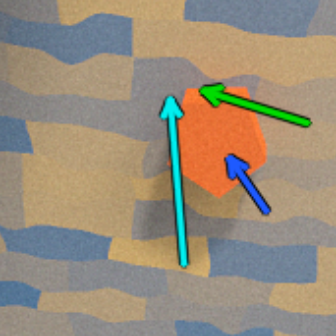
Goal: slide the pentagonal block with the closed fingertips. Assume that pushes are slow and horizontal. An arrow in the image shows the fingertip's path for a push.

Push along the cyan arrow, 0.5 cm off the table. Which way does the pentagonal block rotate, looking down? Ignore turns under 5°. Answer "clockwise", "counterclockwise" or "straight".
clockwise

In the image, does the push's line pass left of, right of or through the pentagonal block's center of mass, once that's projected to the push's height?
Left of it

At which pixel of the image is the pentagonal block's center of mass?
(217, 138)

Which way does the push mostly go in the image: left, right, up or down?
up
